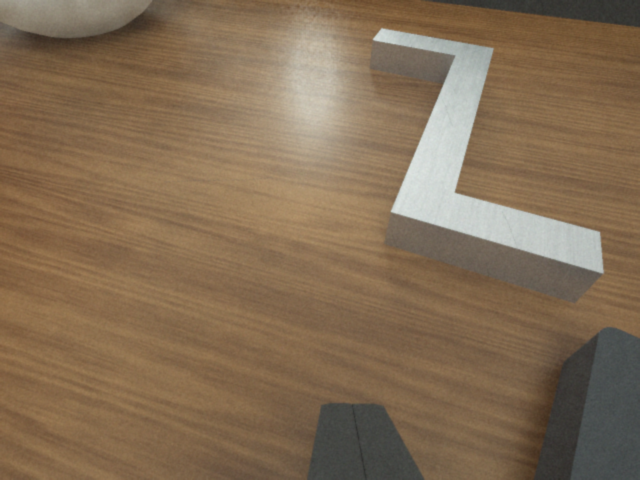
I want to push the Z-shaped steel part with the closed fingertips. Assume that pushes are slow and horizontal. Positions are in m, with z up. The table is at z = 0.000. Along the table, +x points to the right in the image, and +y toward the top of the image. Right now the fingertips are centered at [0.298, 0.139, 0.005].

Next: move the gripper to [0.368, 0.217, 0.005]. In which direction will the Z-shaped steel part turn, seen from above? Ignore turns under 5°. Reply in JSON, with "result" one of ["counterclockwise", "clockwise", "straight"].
{"result": "counterclockwise"}

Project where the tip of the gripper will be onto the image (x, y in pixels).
[519, 203]

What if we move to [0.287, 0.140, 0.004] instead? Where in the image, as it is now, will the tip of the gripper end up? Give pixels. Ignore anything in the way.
[308, 408]

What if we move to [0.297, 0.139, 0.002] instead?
[347, 414]

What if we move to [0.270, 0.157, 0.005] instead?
[250, 344]

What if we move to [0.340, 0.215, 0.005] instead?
[451, 205]
